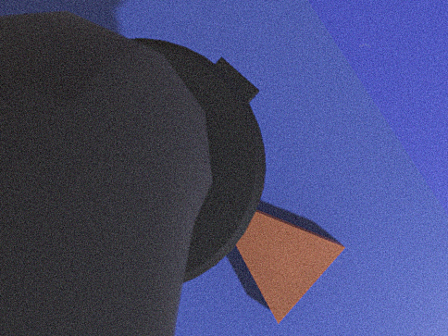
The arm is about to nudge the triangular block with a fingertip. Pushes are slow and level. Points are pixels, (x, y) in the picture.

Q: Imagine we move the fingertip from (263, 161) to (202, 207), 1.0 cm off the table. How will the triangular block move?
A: It slides, and turns counterclockwise by about 25° (seen from above).
